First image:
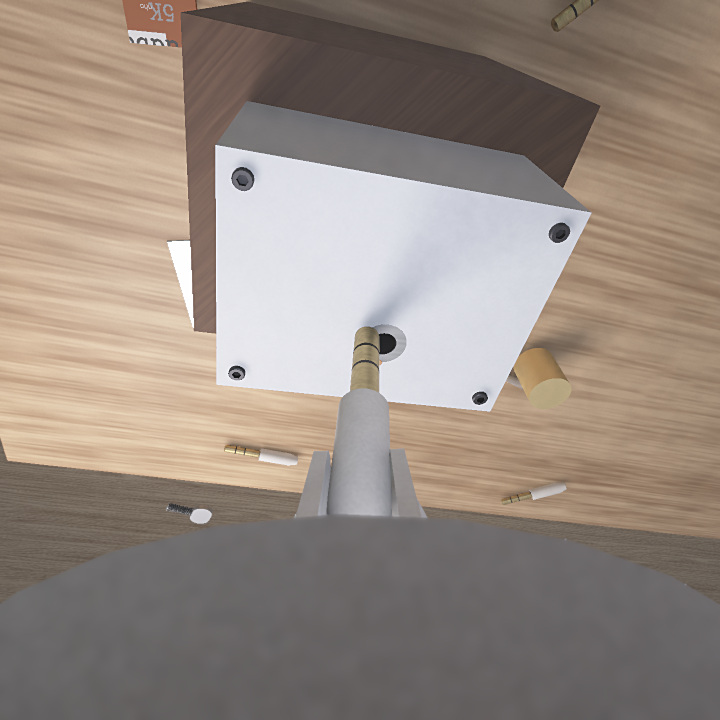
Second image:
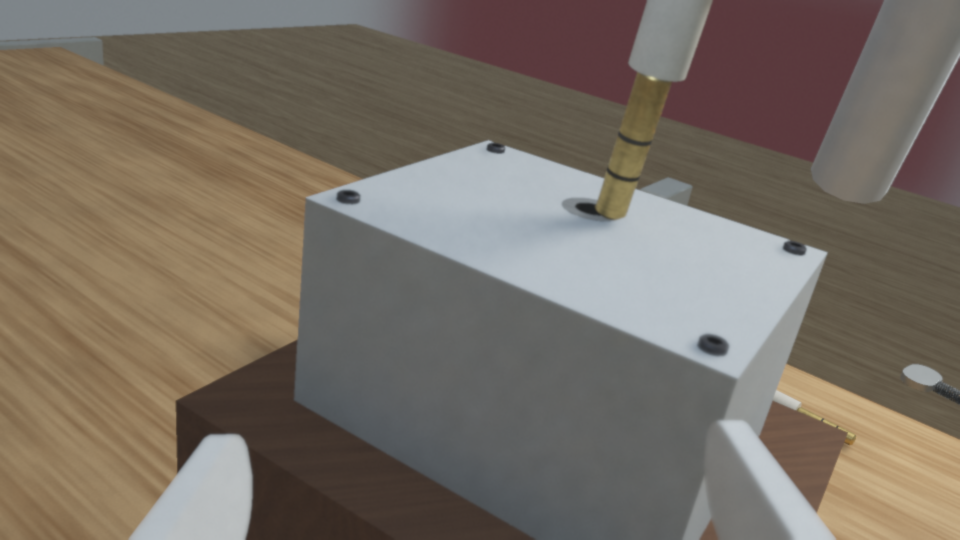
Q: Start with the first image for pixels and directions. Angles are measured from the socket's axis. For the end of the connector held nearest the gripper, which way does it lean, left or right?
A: left
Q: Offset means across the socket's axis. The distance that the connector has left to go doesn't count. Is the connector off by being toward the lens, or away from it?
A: Toward the lens, 4.6 mm.
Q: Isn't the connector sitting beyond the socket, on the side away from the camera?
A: No
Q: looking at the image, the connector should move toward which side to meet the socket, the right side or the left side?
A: the right side
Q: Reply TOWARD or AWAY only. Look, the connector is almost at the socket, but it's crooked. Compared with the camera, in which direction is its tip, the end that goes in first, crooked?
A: AWAY
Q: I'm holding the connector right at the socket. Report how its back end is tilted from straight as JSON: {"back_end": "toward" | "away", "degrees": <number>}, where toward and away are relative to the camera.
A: {"back_end": "toward", "degrees": 6.6}
